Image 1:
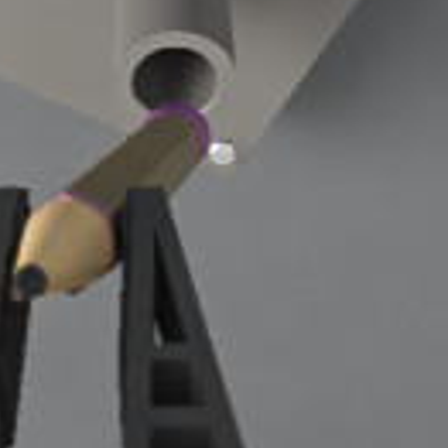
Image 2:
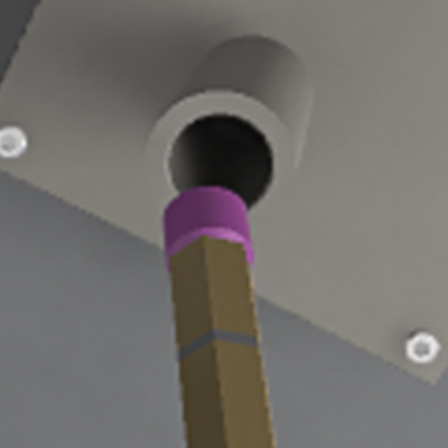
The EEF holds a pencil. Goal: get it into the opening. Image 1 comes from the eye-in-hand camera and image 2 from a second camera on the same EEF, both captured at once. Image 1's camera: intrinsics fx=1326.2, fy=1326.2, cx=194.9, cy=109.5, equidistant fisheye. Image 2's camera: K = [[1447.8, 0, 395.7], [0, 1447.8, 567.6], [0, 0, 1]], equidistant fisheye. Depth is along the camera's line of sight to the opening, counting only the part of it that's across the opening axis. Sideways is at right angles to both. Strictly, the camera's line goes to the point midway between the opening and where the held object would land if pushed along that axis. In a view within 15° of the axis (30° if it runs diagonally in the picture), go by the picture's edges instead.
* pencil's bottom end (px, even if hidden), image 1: (178, 135)
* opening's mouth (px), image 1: (175, 84)
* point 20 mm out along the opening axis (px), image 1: (177, 161)
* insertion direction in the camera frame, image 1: [-0.03, -0.57, 0.82]
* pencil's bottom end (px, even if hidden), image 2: (204, 212)
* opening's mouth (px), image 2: (219, 165)
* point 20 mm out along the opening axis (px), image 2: (201, 207)
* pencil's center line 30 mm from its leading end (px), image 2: (227, 408)
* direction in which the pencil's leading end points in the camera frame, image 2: [-0.16, -0.83, 0.53]
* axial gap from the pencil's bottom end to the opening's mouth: 16 mm
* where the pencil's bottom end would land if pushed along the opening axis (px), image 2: (219, 178)
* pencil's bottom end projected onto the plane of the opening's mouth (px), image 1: (176, 75)
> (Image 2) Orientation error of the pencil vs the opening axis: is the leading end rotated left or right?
left
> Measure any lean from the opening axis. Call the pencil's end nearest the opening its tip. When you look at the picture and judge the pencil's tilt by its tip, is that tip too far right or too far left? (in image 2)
The tip is too far left.
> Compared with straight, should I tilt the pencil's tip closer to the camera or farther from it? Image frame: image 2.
Farther from the camera.
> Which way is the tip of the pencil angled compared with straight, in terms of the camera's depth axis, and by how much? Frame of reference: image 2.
Toward the camera, 22°
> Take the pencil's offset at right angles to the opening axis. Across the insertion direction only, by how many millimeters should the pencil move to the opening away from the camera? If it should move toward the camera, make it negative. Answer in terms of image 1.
+2 mm
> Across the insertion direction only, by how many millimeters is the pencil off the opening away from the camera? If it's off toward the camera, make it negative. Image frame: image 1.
-2 mm
